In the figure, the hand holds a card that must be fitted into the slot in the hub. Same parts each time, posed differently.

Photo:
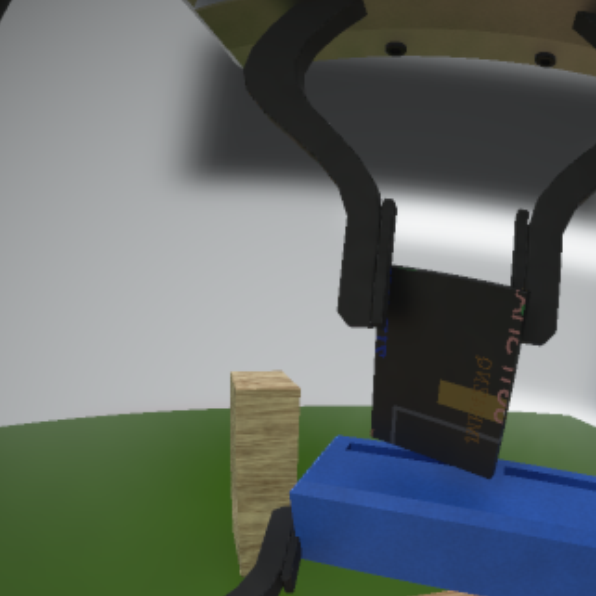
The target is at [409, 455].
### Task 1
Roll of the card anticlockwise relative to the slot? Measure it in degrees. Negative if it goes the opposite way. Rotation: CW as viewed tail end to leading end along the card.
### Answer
-14.4

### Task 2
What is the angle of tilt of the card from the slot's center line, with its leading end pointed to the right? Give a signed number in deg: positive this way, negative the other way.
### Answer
-3.6

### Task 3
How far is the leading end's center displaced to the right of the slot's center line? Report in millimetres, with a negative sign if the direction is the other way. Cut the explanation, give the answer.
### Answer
3.9

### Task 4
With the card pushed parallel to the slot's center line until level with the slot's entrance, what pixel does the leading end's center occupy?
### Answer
[429, 469]

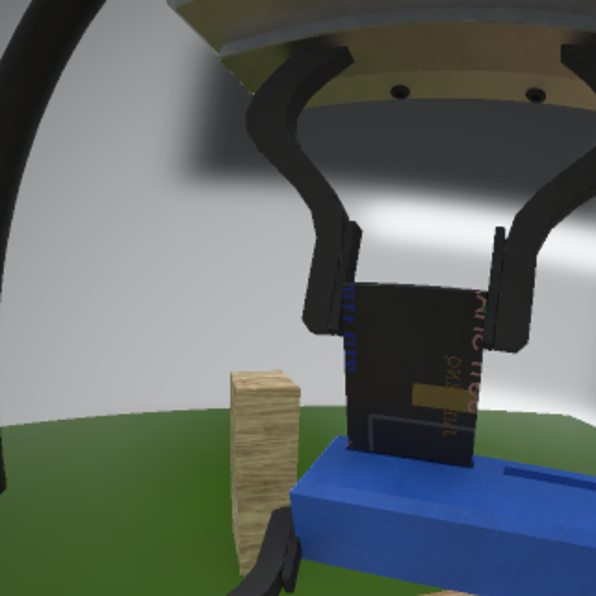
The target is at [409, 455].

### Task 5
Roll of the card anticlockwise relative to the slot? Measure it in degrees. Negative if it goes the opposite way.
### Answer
0.0

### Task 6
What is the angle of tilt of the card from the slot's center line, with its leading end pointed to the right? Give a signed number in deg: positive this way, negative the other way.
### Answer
0.0

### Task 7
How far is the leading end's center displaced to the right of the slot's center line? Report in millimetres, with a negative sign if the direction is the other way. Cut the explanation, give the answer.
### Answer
0.0

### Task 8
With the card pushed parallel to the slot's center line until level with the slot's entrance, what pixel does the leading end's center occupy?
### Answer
[409, 455]

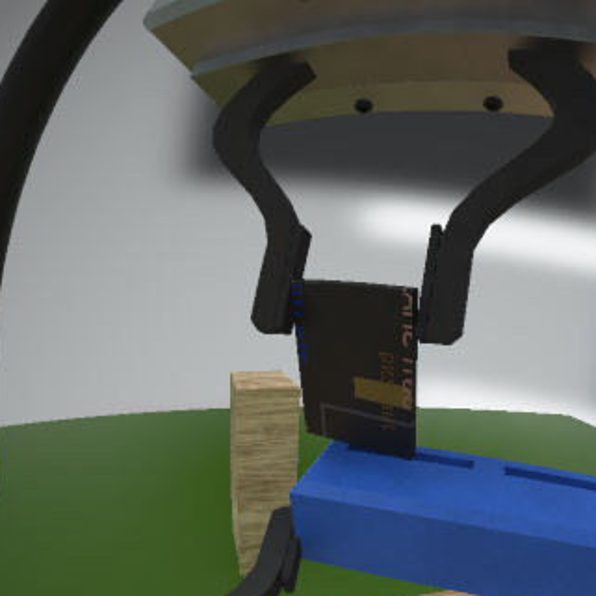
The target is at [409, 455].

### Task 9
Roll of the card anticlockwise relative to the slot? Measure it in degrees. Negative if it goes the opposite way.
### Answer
-12.0

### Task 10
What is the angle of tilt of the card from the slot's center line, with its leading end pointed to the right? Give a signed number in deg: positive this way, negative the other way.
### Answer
0.8

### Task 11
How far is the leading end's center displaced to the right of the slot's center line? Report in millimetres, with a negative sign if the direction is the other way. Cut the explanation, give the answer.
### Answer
-9.9

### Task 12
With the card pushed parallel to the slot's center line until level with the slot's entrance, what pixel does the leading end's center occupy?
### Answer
[358, 445]

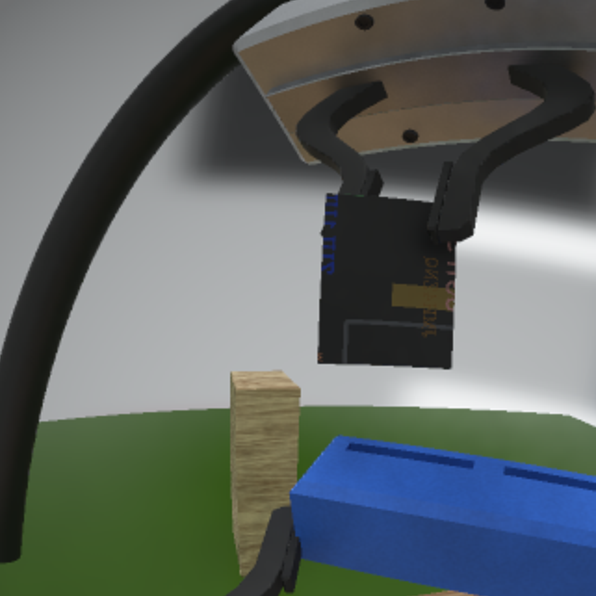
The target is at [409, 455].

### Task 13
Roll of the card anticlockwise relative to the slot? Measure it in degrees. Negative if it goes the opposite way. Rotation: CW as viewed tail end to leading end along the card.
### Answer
25.8

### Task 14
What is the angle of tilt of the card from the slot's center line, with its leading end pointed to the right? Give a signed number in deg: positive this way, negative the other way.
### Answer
-1.6

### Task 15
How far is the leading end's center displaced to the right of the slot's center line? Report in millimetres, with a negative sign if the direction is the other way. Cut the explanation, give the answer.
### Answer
-4.6

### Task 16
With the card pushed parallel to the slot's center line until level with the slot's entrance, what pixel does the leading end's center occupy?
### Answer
[385, 448]

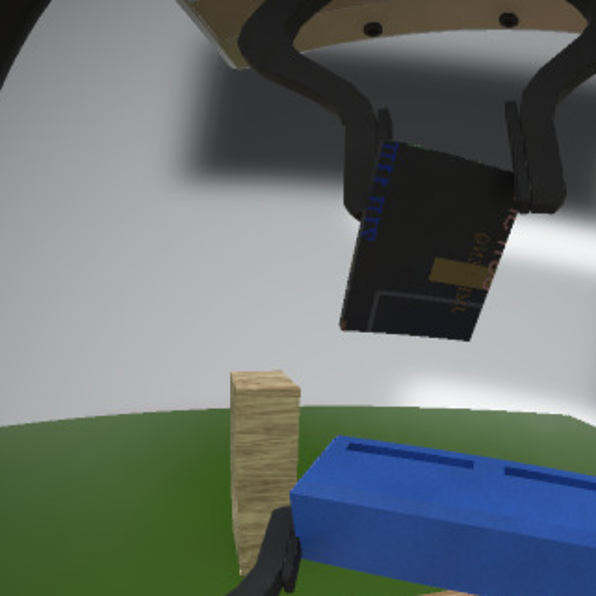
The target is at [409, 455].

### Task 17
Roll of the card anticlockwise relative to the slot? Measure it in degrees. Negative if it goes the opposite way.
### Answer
33.8

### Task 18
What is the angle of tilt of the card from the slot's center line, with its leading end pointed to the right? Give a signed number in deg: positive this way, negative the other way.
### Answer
-13.3

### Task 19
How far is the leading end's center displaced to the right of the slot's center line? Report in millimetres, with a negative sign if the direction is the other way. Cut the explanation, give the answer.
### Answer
-0.9

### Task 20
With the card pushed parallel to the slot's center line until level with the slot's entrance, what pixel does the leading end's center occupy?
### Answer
[404, 447]

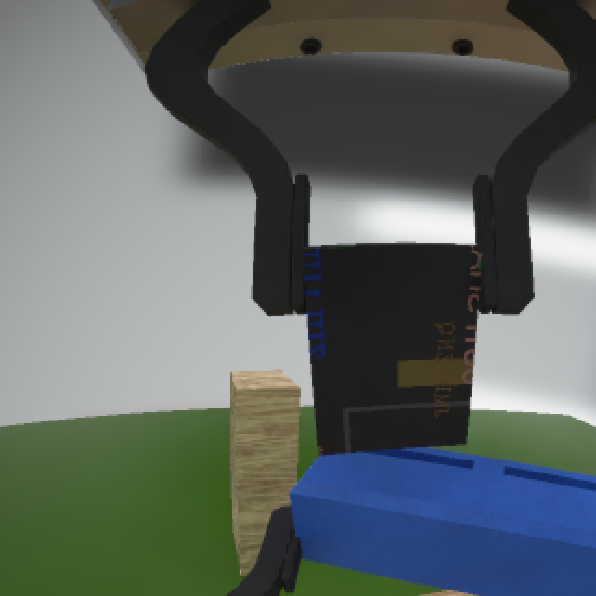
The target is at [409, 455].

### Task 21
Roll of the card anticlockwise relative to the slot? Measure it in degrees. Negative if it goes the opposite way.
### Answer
25.3

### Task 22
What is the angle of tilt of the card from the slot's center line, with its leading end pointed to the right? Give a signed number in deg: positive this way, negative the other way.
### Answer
0.1

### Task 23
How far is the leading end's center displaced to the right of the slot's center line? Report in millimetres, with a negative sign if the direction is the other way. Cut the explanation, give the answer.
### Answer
-2.8

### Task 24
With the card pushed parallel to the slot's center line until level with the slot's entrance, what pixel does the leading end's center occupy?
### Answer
[392, 488]
